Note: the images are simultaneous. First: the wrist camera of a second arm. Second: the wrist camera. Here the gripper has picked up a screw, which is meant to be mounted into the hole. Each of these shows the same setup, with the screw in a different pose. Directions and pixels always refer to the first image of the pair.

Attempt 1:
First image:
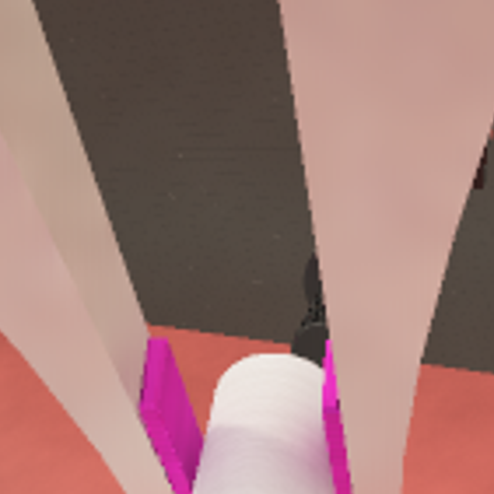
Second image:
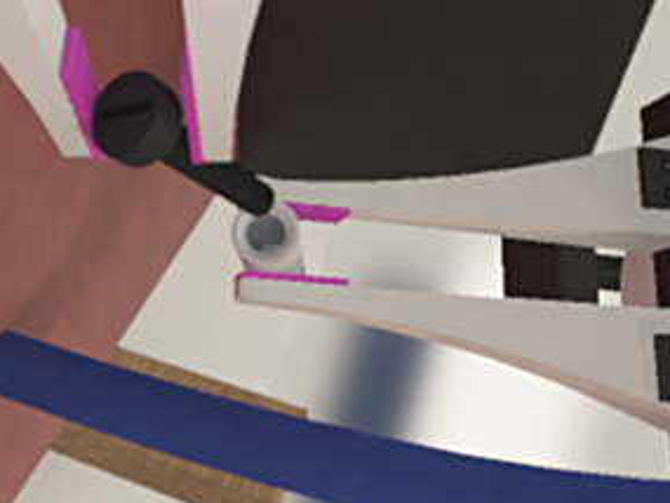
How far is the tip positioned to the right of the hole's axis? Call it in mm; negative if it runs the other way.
+4

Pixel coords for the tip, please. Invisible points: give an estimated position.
(320, 354)

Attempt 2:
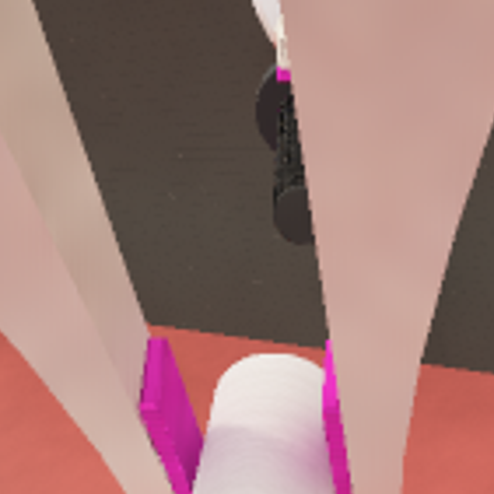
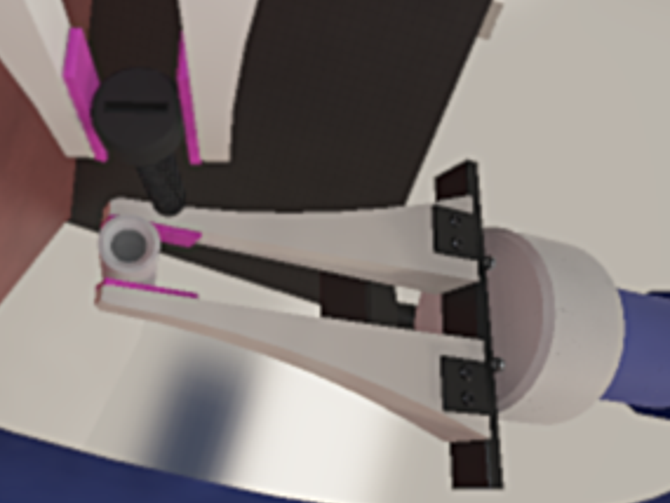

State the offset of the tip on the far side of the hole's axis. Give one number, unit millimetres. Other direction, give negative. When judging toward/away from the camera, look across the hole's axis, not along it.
-9

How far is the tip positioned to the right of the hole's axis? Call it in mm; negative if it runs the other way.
-1

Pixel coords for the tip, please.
(302, 217)

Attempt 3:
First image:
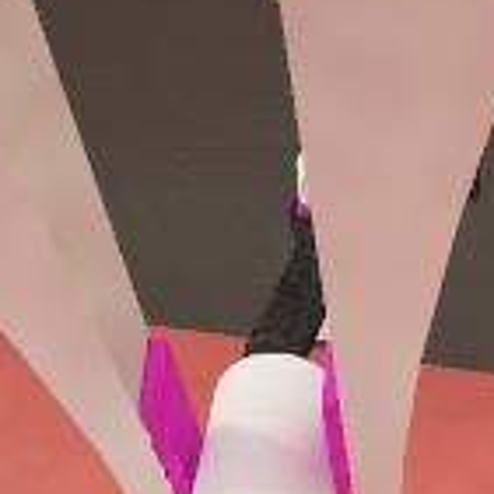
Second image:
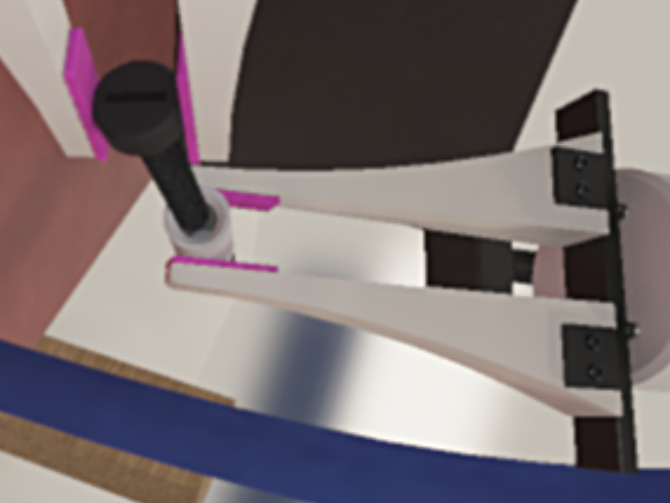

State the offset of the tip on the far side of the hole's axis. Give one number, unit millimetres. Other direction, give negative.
+1

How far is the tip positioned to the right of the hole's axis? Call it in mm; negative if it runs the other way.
-2

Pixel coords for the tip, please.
(270, 365)

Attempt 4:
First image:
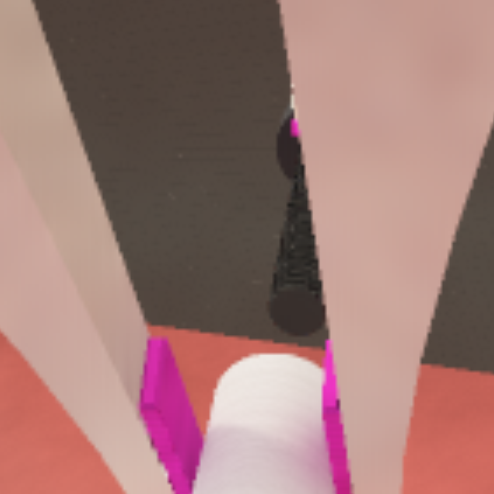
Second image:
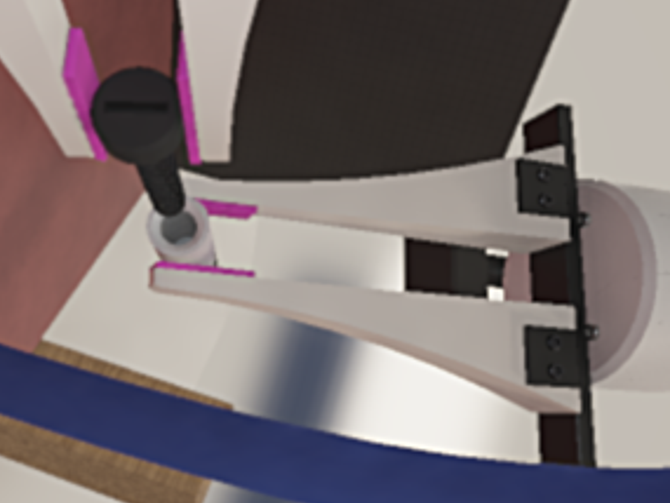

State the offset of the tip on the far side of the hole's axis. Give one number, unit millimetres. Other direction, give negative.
0

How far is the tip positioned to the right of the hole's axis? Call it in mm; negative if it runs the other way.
0

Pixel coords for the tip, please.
(297, 312)
